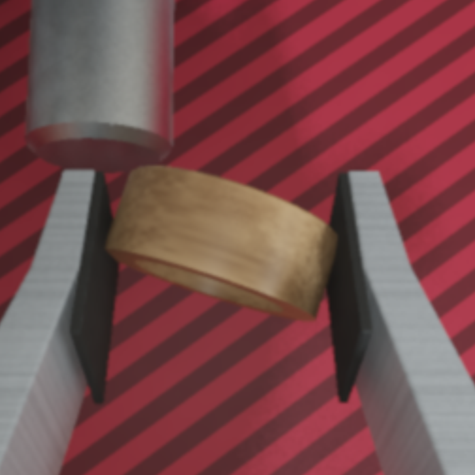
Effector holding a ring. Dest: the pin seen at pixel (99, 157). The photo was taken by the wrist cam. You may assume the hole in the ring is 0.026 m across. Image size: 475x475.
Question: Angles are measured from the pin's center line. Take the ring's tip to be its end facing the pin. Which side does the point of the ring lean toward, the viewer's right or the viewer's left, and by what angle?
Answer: The viewer's right, 18°
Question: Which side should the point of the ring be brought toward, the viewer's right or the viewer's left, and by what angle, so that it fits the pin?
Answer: The viewer's left, 18°
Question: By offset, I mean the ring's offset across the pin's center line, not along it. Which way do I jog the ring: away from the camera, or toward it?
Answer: away
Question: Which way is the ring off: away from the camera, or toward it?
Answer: toward
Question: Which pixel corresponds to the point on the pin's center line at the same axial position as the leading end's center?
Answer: (97, 212)
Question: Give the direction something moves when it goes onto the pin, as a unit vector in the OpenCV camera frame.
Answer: [0.00, -0.99, 0.16]
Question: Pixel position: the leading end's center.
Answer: (234, 210)
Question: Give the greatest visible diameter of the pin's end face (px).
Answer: 124 px
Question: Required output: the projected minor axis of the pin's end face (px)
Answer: 34 px
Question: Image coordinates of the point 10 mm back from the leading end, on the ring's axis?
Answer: (215, 265)
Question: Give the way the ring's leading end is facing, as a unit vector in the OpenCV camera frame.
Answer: [0.31, -0.94, 0.16]
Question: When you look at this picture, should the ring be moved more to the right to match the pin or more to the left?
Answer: left
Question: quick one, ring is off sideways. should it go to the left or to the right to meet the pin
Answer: to the left
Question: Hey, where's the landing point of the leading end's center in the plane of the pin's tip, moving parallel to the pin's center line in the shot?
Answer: (234, 153)
